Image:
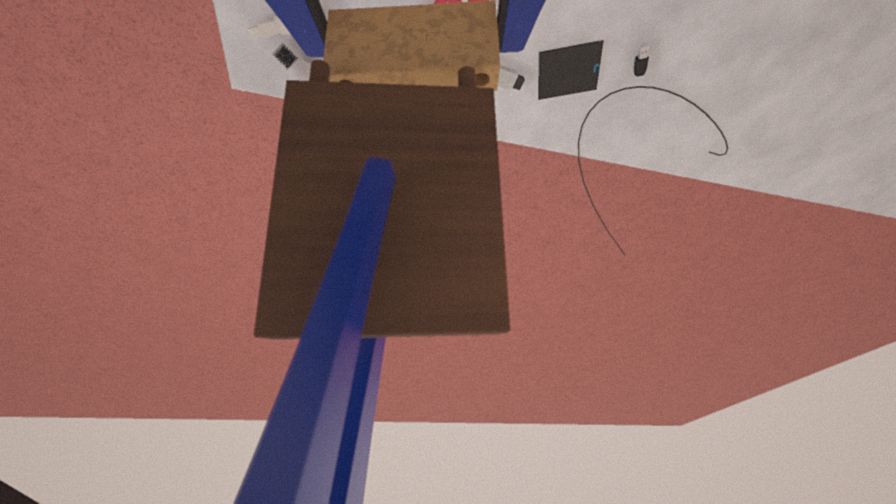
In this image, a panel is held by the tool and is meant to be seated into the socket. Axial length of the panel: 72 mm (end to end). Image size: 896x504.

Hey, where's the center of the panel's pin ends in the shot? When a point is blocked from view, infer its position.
[394, 68]
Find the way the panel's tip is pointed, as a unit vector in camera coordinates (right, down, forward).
[-0.03, -0.96, 0.29]
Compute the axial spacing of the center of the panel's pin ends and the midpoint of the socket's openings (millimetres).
1.0 mm
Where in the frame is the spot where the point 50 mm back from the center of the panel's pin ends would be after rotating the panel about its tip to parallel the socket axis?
[390, 240]
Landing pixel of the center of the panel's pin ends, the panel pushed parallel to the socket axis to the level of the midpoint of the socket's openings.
[395, 65]
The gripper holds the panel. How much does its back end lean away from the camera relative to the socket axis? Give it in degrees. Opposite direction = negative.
0
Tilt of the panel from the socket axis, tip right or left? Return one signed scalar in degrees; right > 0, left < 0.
0
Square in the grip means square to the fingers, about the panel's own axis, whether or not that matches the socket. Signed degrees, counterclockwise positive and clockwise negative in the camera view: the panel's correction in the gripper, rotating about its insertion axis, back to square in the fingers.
4°
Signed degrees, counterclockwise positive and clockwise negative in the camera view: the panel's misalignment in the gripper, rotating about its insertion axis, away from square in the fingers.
-4°
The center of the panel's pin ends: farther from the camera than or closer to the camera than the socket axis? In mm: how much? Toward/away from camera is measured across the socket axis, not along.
Closer, 6.6 mm
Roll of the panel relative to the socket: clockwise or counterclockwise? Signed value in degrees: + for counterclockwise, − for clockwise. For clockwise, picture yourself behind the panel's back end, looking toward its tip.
-7
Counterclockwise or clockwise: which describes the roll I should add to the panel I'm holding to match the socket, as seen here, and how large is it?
Counterclockwise, 7°.
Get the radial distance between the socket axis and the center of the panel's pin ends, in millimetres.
8.4 mm
